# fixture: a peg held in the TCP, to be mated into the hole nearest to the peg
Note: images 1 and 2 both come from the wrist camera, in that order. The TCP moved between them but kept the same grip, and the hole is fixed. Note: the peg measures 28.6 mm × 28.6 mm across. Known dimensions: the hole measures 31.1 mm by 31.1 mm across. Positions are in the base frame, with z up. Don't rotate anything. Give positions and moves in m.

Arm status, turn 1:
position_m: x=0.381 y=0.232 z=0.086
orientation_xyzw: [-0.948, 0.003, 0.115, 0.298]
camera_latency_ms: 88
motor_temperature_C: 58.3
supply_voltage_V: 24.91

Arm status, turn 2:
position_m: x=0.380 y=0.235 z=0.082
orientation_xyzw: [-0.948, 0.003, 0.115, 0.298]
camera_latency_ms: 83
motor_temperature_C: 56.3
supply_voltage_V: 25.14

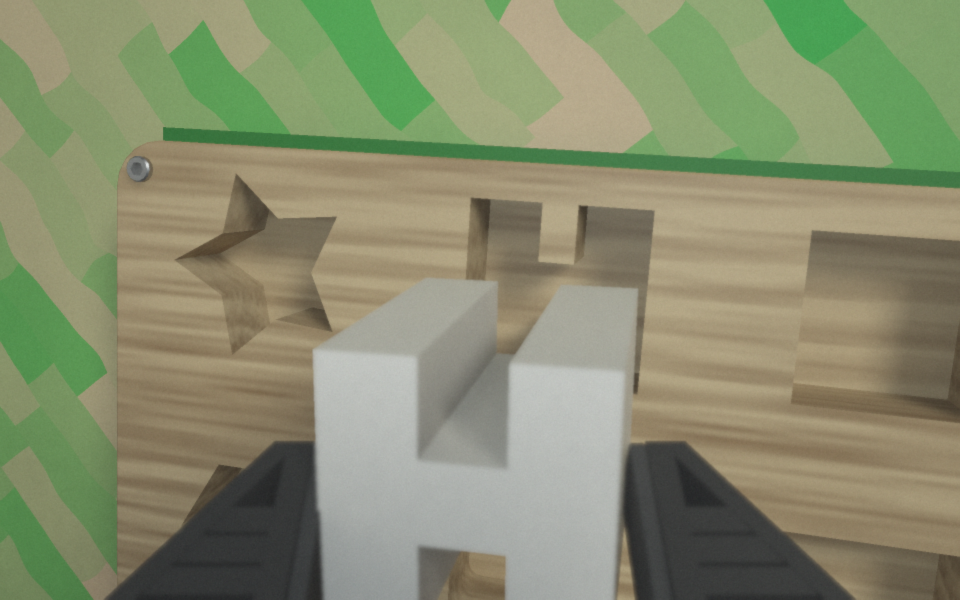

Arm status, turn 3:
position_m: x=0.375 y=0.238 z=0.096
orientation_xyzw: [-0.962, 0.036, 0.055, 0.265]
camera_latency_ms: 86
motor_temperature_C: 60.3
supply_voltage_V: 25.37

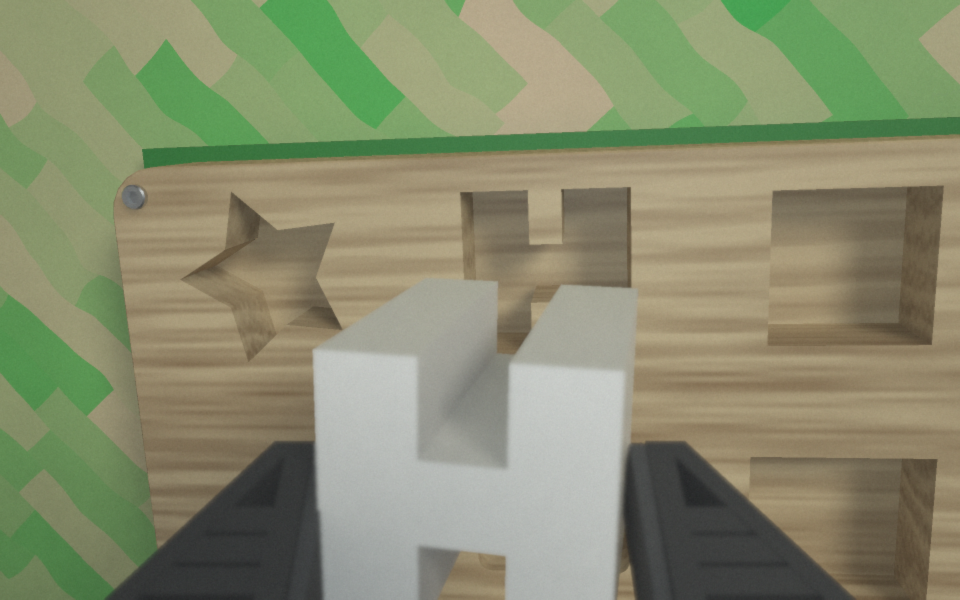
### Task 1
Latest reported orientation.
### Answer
[-0.962, 0.036, 0.055, 0.265]
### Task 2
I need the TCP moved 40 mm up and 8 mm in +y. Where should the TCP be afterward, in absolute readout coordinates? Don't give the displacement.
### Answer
x=0.375 y=0.246 z=0.136
